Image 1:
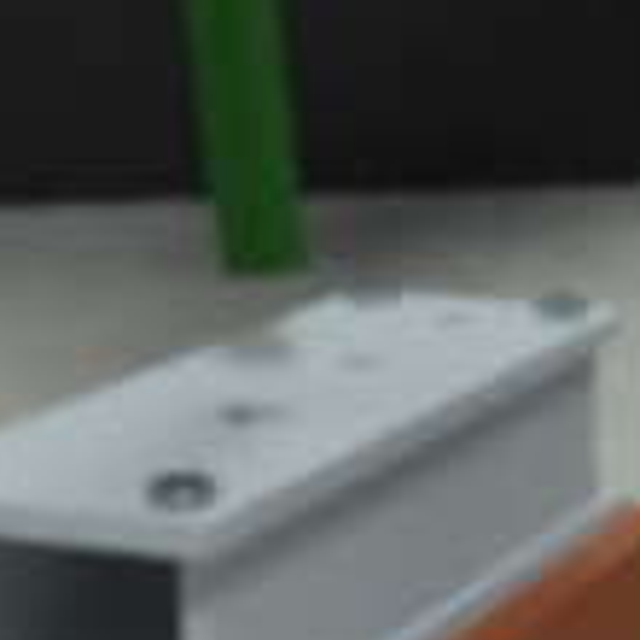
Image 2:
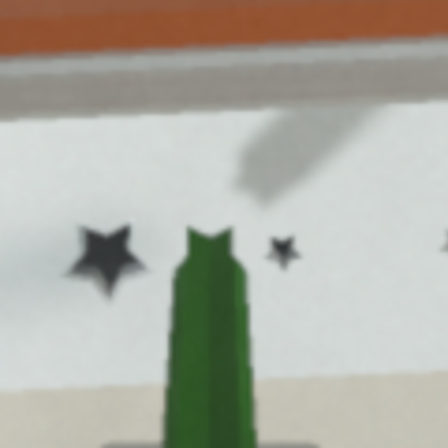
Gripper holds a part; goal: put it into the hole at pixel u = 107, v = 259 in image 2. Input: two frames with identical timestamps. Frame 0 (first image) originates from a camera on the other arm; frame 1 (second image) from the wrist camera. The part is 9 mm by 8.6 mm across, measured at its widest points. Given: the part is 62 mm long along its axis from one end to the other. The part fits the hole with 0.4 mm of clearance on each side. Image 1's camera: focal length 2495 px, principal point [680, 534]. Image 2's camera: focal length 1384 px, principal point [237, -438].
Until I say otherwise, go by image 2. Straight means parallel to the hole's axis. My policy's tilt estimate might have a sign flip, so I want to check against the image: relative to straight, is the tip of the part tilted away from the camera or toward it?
The tip is tilted away from the camera.

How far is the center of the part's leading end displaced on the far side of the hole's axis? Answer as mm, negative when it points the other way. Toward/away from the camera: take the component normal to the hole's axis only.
-7

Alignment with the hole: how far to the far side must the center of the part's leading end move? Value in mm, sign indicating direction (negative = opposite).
7

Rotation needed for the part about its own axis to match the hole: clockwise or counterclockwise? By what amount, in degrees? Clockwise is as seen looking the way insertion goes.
3° counterclockwise

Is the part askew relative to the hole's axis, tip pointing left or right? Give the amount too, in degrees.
0°
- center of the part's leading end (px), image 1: [268, 273]
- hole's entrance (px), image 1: [248, 411]
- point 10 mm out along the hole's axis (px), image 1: [243, 310]
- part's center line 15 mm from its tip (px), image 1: [250, 124]
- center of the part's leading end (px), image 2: [210, 257]
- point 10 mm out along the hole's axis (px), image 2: [99, 300]
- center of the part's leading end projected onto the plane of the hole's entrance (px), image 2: [211, 216]
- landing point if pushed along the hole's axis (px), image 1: [274, 376]

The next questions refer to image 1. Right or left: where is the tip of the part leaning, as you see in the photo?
right

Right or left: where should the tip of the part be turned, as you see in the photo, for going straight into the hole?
left
